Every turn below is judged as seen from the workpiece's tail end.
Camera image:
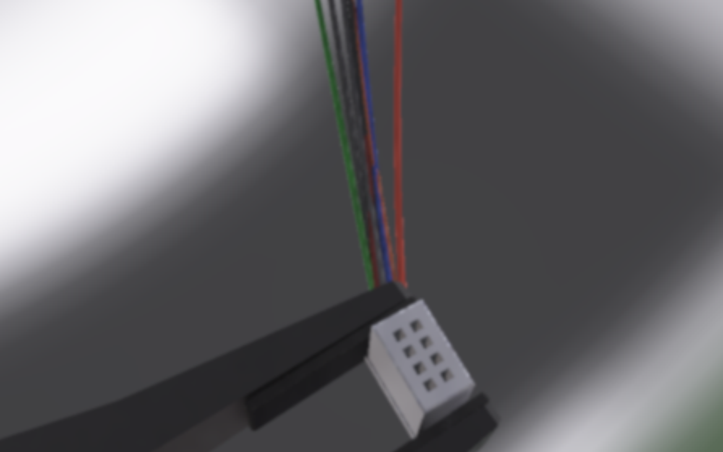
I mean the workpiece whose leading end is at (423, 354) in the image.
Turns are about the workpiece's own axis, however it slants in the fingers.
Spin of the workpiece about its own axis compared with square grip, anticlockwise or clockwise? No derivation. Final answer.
Anticlockwise
